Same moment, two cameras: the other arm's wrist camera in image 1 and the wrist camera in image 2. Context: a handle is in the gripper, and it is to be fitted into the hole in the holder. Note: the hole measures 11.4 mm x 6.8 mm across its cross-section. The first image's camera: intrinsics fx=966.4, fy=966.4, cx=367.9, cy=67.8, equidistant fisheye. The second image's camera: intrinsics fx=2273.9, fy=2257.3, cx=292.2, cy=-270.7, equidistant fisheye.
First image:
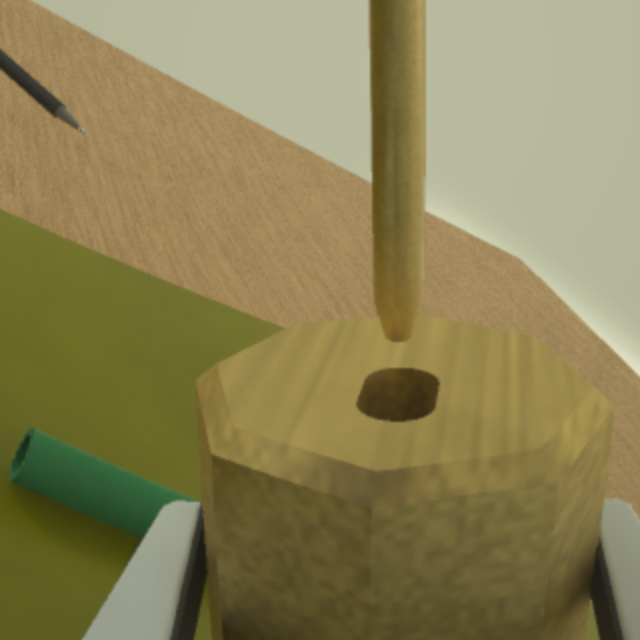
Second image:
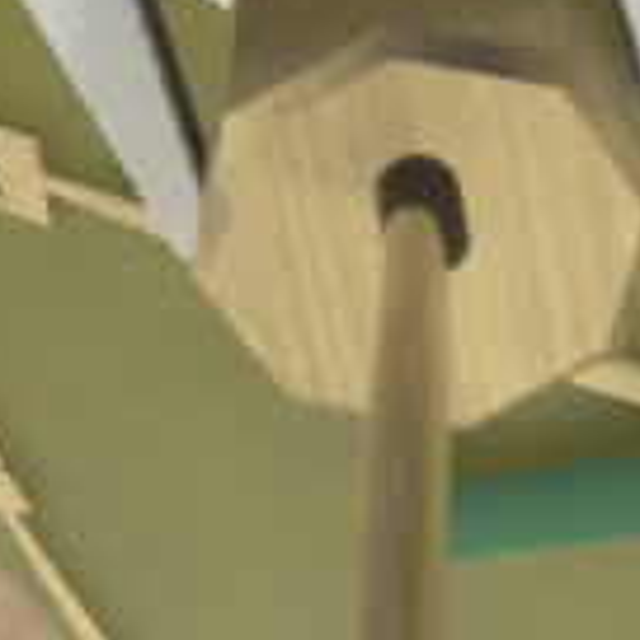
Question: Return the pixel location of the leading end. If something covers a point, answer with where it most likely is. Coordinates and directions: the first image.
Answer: x=399, y=325
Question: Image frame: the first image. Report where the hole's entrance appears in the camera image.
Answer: x=399, y=392
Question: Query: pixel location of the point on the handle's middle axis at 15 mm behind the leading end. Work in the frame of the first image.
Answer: x=399, y=161
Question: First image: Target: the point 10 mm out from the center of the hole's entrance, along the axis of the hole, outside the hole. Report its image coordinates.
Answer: x=401, y=285
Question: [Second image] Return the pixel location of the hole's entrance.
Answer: x=422, y=217
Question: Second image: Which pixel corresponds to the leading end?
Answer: x=419, y=243
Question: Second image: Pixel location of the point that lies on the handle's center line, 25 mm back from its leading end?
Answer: x=413, y=364
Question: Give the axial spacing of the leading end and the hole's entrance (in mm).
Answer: 7.1
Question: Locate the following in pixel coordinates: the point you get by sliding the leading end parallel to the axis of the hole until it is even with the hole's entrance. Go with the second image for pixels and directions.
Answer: x=417, y=197
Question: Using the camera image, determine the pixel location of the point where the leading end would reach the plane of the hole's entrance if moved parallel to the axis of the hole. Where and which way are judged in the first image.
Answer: x=397, y=401
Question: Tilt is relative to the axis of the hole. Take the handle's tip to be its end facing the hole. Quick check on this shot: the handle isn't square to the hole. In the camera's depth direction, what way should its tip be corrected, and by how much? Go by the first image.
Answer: Toward the camera, 12°
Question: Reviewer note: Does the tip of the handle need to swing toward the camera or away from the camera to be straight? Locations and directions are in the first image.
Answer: The tip needs to swing 12° toward the camera.
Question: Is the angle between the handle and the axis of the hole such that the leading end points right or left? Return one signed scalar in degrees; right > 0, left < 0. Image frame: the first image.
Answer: 1
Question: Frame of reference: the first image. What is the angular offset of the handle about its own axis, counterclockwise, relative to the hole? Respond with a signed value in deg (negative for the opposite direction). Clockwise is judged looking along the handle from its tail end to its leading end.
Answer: 2
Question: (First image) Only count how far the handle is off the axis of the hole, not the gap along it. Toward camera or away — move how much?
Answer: 1.8 mm away from the camera.
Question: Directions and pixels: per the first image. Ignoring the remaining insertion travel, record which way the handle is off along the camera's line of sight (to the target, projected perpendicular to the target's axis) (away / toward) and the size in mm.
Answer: Toward, 1.8 mm
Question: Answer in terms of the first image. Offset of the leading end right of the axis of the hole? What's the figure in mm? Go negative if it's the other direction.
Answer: -0.1
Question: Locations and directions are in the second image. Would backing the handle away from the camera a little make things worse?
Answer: No
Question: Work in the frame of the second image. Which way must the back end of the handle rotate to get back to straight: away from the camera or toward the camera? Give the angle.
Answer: Away from the camera, 12°
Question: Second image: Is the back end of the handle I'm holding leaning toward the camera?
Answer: Yes.
